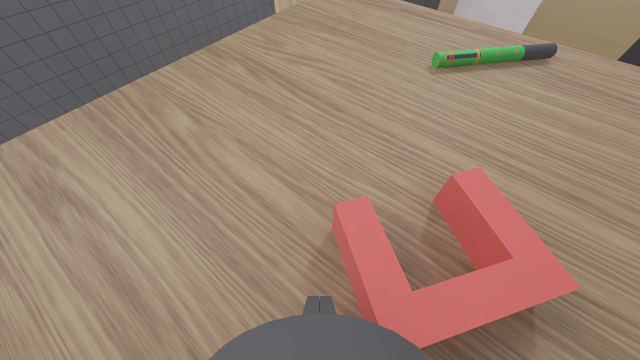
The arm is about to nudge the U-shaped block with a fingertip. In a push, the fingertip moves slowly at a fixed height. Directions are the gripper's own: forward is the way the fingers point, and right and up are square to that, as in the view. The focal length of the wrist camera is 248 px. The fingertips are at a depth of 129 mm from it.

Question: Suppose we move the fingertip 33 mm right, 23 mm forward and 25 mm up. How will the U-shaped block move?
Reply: It slides, and turns clockwise by about 15° (seen from above).
